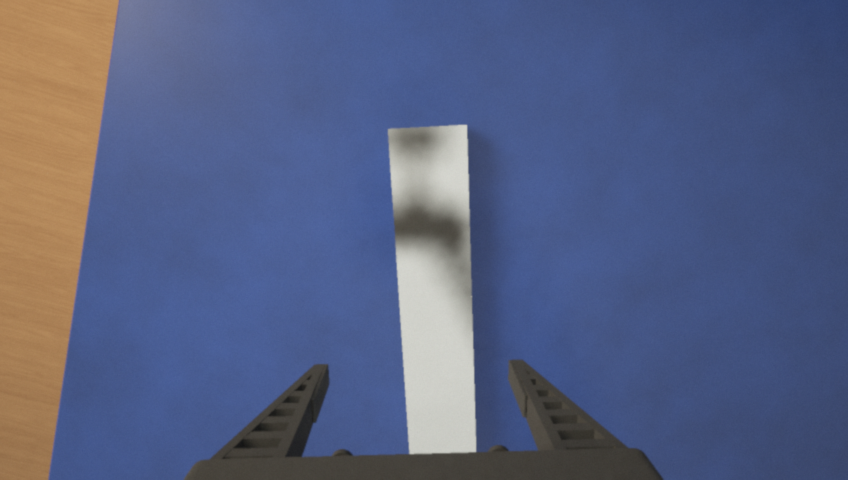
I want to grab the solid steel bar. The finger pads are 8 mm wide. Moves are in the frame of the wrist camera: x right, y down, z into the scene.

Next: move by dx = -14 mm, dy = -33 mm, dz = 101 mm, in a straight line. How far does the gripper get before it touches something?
About 98 mm
